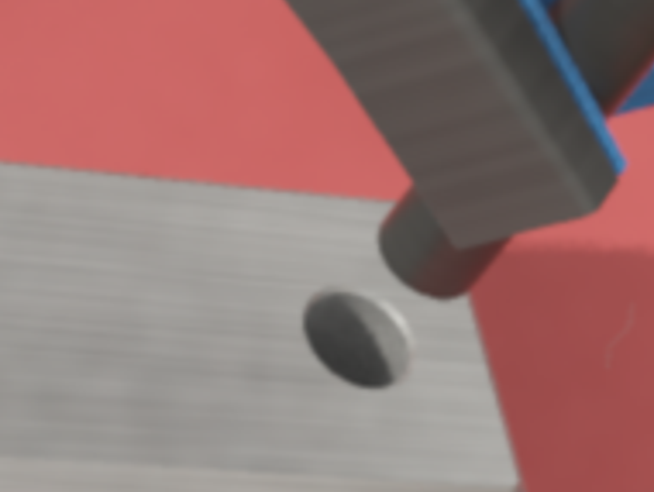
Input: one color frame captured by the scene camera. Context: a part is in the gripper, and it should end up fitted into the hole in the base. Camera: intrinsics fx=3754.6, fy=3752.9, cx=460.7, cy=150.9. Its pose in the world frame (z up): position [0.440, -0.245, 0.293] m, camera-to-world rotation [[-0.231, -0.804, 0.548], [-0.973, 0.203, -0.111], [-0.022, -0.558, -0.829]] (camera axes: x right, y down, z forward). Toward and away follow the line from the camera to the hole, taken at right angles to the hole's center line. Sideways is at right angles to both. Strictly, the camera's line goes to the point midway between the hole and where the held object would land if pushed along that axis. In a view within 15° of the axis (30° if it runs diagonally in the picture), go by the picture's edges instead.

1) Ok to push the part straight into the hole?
Yes. It's lined up and straight, so slide it straight in.
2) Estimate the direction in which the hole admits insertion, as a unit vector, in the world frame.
[0.00, 0.49, -0.87]
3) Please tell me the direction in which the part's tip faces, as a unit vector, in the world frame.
[0.00, 0.49, -0.87]
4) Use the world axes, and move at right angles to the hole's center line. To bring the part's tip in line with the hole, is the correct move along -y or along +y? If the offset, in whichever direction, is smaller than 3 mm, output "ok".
ok
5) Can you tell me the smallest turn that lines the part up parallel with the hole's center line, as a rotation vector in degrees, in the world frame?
[0, 0, 0]
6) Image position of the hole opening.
(359, 337)
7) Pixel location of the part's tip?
(427, 253)
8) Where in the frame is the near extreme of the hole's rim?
(333, 369)
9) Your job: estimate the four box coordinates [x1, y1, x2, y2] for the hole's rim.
[307, 289, 411, 385]
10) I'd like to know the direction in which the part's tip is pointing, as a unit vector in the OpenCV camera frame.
[-0.46, 0.59, 0.67]
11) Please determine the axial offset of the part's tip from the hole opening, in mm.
12
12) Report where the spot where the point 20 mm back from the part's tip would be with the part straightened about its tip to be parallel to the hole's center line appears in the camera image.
(553, 95)
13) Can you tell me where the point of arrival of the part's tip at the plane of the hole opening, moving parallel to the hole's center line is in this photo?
(360, 338)
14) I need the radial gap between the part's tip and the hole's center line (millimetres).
0
